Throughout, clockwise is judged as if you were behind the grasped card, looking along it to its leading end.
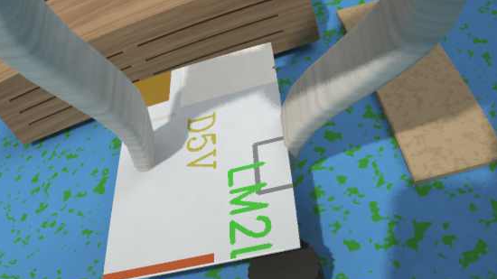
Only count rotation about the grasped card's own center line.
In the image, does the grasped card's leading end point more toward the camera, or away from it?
Away
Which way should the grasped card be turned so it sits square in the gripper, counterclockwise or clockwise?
Clockwise
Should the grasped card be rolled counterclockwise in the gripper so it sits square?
No
